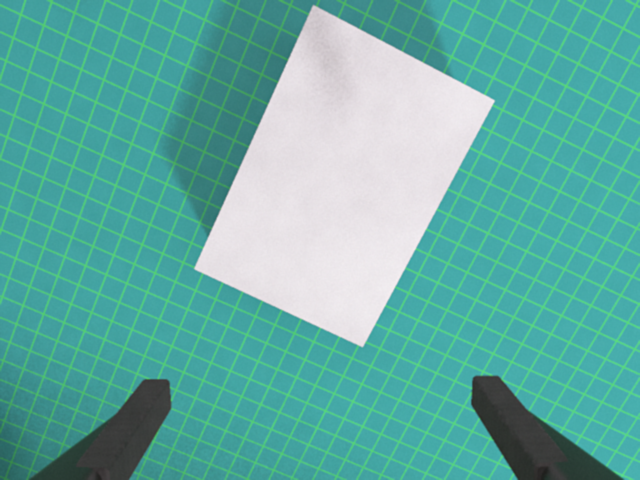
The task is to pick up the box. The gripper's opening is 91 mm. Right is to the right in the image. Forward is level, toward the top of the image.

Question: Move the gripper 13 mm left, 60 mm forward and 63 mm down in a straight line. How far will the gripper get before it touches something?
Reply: All the way
